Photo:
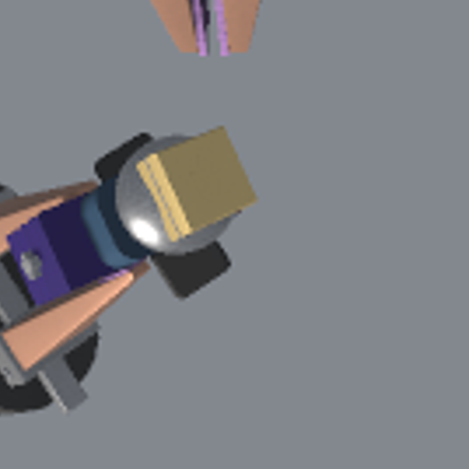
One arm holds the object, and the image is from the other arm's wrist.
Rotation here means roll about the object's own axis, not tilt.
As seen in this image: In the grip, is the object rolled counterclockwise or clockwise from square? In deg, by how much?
clockwise, 9°
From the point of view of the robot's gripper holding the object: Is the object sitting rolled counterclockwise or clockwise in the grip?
counterclockwise
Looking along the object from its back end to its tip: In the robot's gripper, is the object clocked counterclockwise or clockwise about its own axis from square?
counterclockwise
